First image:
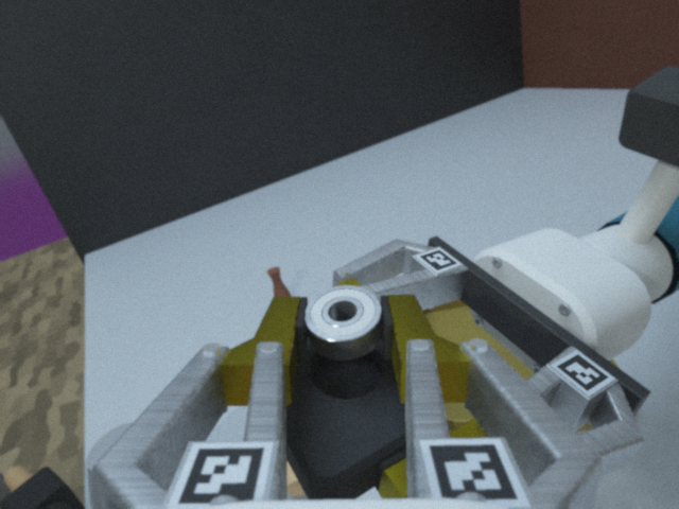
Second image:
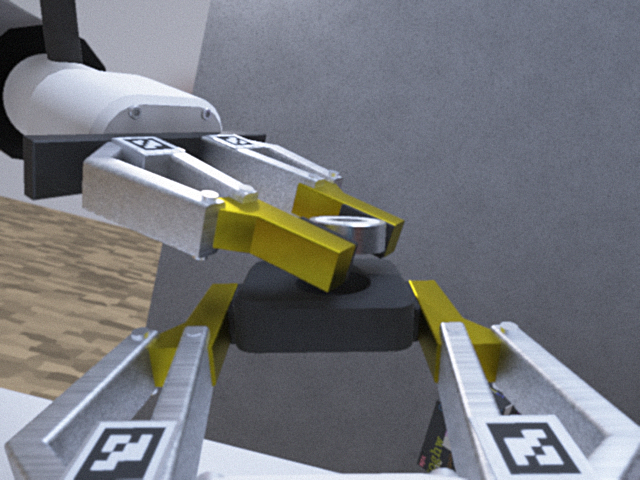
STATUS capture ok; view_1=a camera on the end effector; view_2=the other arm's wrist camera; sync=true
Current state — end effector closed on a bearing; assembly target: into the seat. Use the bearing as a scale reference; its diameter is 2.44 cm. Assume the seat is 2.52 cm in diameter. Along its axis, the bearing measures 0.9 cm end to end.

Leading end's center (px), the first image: [345, 330]
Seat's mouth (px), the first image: [346, 366]
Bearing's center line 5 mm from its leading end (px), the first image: [344, 319]
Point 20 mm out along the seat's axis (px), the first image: [345, 324]
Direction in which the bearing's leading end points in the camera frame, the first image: [0.12, 0.78, 0.61]
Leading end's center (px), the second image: [346, 247]
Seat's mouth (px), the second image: [333, 281]
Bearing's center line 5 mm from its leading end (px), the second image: [346, 232]
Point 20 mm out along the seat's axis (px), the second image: [332, 222]
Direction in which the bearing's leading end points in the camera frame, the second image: [-0.03, 0.99, 0.15]
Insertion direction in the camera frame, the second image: [0.02, 0.97, 0.24]
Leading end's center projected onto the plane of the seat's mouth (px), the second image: [346, 284]
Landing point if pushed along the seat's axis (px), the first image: [346, 355]
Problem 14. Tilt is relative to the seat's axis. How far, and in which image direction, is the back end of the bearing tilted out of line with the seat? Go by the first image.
6° to the left
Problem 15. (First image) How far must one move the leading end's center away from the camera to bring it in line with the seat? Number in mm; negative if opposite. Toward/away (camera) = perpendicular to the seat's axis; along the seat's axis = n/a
-4.8
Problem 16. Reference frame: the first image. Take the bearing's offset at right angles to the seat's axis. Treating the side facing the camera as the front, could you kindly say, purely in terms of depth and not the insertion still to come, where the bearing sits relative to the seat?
Behind it
